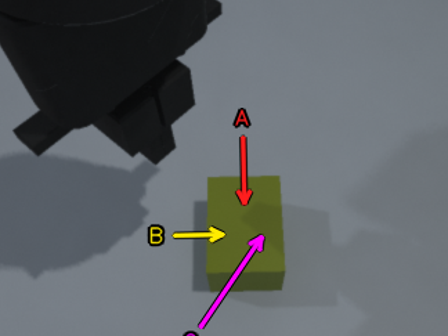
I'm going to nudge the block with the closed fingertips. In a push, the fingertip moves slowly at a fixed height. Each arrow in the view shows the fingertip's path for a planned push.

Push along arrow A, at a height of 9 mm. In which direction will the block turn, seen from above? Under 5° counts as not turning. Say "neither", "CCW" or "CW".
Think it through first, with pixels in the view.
The push goes from (243, 137) to (244, 202).
In the view, it goes mostly down.
The center of mass is at (245, 234).
The push's line passes through the center of mass.
Pushing down, through the center of mass, slides it with almost no turn.
Answer: neither
